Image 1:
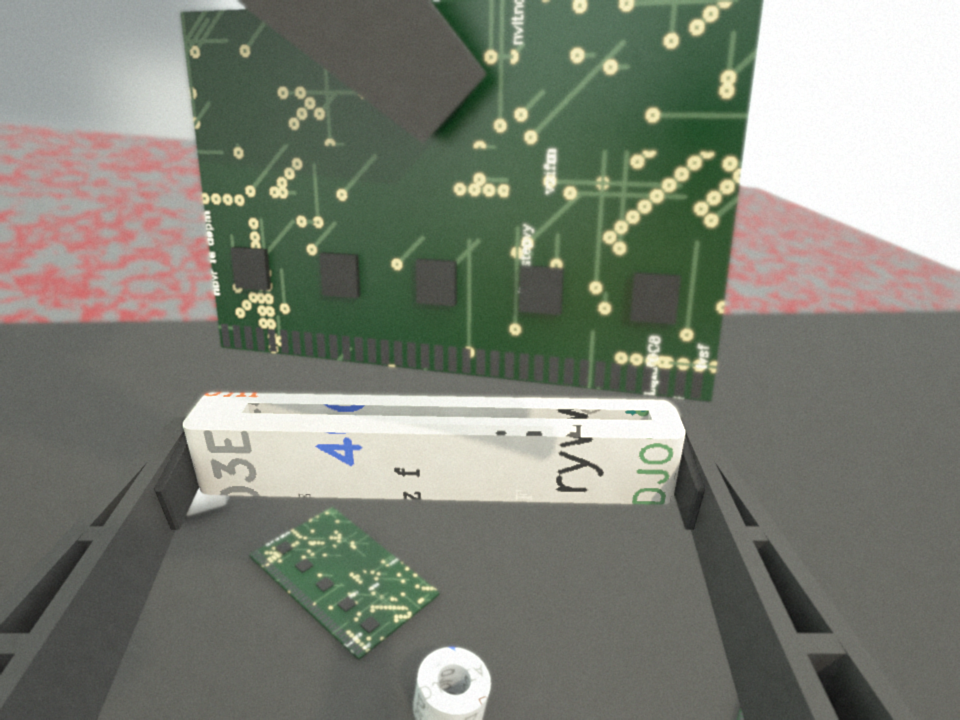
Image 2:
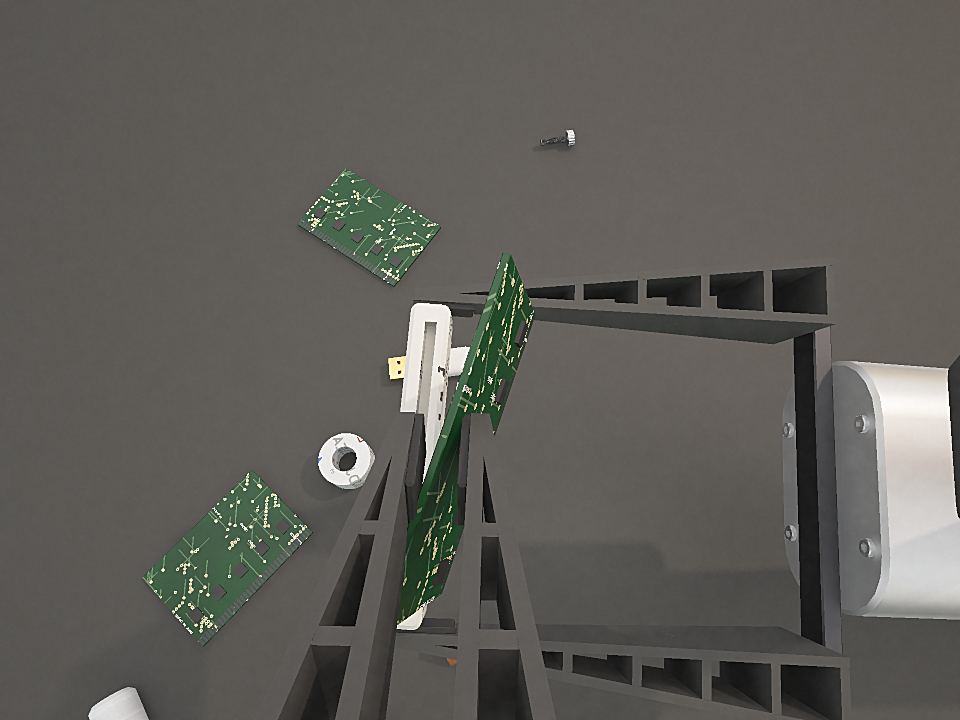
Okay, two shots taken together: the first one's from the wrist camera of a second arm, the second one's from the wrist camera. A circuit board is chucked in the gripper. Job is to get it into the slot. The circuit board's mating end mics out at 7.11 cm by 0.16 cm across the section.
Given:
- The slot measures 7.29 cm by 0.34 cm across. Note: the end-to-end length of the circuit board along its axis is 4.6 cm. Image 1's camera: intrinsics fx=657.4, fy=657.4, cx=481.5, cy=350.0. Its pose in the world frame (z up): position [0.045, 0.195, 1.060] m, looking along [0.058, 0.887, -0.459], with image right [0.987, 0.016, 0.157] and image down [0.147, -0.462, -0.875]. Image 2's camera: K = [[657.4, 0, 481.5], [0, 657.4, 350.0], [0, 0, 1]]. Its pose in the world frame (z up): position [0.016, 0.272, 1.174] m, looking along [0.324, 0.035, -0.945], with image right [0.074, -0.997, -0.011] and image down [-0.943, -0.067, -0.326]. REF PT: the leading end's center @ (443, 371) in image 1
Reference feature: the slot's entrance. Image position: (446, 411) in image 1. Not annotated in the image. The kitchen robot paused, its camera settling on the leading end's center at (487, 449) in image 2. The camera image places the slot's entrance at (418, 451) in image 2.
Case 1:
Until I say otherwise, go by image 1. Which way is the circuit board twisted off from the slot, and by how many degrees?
Clockwise, 14°
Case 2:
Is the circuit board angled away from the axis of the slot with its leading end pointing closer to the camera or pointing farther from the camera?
closer
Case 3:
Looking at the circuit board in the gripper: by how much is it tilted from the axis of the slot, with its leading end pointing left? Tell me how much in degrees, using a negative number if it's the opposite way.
1
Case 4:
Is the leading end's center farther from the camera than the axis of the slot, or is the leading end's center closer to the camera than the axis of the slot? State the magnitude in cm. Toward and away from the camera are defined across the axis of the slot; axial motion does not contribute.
closer, 1.89 cm
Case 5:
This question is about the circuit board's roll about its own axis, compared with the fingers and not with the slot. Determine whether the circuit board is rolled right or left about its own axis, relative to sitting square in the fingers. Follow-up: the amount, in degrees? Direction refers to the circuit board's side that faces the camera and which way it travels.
left, 18°
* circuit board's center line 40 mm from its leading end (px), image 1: (440, 59)
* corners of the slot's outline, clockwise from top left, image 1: (247, 402), (649, 410), (653, 420), (241, 413)
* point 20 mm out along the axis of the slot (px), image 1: (443, 310)
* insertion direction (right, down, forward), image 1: [0.00, 0.88, 0.48]
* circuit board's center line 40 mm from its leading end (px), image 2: (450, 439)
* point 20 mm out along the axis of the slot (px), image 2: (409, 449)
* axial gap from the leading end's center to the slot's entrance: 1.94 cm
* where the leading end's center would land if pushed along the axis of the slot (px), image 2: (487, 451)
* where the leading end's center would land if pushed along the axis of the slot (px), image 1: (446, 480)
